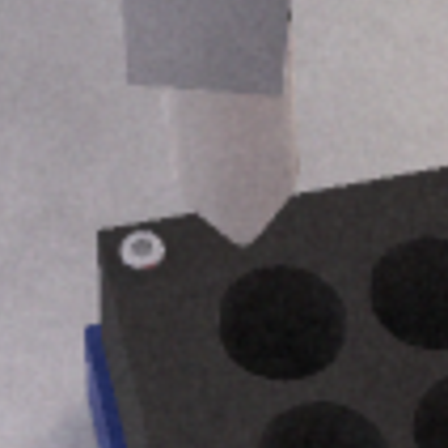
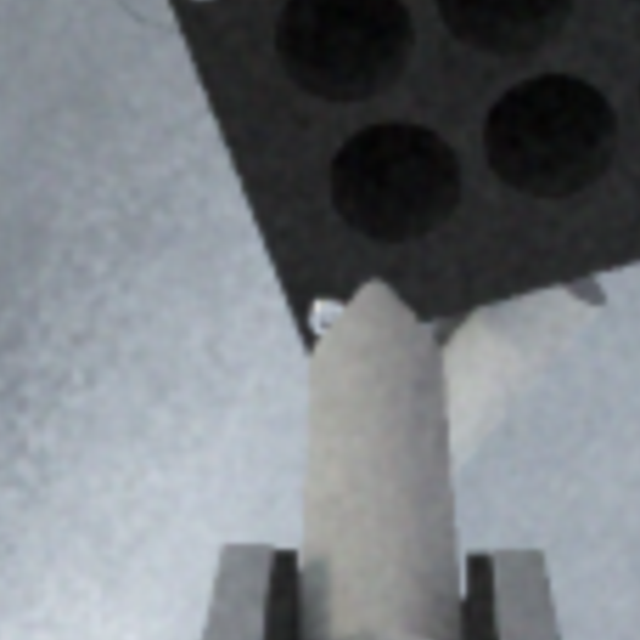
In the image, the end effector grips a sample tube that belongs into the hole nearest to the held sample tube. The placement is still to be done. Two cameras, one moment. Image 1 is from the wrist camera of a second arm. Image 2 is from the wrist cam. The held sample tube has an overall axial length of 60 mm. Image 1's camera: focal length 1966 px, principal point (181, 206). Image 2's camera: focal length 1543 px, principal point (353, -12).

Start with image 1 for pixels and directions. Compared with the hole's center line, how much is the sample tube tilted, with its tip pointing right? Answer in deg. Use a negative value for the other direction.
6

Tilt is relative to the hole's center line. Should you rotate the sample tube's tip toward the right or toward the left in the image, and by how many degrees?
Toward the left, 6°

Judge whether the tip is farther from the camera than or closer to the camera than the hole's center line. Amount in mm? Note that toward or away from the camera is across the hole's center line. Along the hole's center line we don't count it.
Farther, 3 mm
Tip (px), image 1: (242, 231)
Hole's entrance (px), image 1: (282, 322)
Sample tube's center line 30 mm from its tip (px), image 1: (229, 95)
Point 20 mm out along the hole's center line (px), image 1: (291, 245)
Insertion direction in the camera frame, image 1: [-0.02, 0.55, 0.84]
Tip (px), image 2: (375, 293)
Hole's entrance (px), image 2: (395, 182)
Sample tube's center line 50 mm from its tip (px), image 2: (380, 607)
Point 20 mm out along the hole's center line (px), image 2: (398, 257)
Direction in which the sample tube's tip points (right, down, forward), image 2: [0.00, -0.44, 0.90]
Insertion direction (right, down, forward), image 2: [0.01, -0.35, 0.94]
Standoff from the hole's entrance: 18 mm
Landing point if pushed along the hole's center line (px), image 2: (374, 225)
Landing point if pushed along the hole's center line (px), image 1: (237, 300)
